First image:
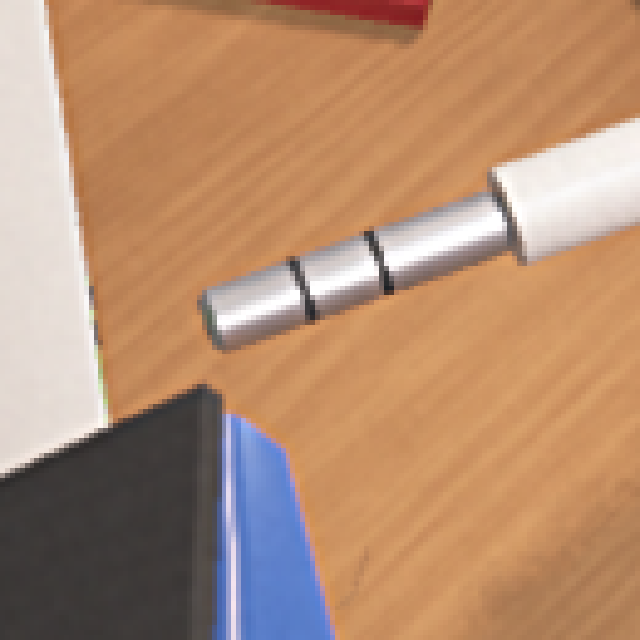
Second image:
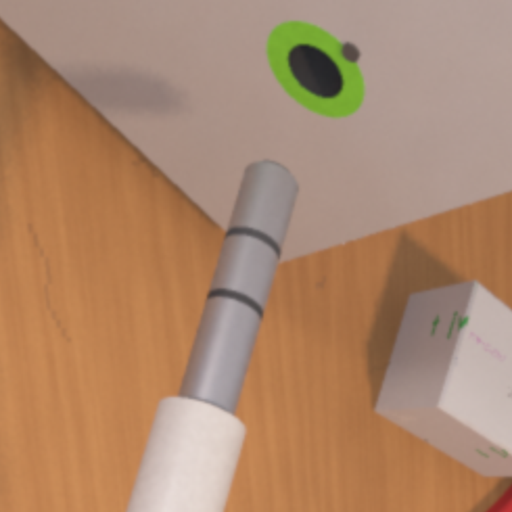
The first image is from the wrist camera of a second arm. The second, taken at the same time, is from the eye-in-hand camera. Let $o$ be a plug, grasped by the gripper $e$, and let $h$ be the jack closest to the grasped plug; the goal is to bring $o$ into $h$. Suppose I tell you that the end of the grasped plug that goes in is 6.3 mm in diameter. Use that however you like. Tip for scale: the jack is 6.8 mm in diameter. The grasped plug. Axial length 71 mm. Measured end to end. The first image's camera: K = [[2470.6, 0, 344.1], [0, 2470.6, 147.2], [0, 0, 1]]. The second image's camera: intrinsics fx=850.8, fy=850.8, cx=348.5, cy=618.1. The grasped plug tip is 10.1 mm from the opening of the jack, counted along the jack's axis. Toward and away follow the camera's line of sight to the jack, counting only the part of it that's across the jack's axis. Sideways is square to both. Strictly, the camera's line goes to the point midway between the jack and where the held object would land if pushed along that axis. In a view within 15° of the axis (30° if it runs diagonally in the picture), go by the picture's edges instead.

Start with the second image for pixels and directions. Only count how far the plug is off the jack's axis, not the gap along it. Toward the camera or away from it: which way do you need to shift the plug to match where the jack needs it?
Toward
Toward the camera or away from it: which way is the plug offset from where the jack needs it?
Away
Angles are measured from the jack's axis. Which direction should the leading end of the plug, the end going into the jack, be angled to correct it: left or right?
right
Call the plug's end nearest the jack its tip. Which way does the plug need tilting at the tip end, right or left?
Right
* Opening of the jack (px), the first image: [96, 339]
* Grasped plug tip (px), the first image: [204, 324]
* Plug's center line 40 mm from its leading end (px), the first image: [604, 183]
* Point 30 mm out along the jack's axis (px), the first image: [422, 287]
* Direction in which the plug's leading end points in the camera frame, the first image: [-0.94, 0.32, -0.13]
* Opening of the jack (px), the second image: [315, 71]
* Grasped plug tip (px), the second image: [273, 174]
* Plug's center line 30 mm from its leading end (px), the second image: [202, 418]
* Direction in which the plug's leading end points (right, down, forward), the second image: [0.24, -0.96, 0.16]
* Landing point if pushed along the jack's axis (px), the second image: [311, 104]
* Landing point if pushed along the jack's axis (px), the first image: [96, 342]
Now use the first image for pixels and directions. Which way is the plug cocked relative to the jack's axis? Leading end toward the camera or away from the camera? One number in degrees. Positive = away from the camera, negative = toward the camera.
-1
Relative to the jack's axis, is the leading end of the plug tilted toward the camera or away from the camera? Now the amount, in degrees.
Toward, 1 degree
